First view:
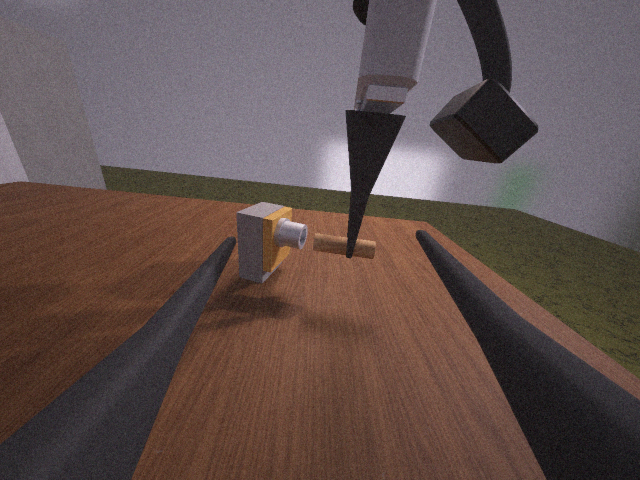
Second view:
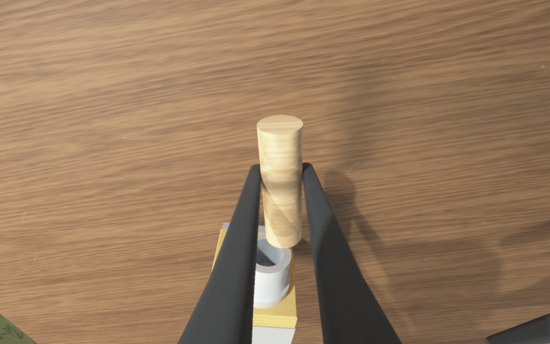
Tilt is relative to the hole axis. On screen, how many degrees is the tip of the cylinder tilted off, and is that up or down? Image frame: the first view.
4.3°, down
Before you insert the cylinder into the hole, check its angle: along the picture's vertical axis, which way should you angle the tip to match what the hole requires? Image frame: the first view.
Up
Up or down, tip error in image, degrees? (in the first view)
Down 4.3°
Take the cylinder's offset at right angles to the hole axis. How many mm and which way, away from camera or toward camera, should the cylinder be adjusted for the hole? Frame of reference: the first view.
6 mm away from the camera.
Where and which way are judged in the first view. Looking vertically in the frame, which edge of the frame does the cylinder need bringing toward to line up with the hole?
The top edge
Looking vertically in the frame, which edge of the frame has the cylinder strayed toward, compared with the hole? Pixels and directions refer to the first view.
The bottom edge
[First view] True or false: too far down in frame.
True
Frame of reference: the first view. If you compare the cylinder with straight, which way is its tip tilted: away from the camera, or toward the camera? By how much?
Toward the camera, 8.5 degrees
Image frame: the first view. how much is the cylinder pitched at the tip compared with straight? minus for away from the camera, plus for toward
+8.5°
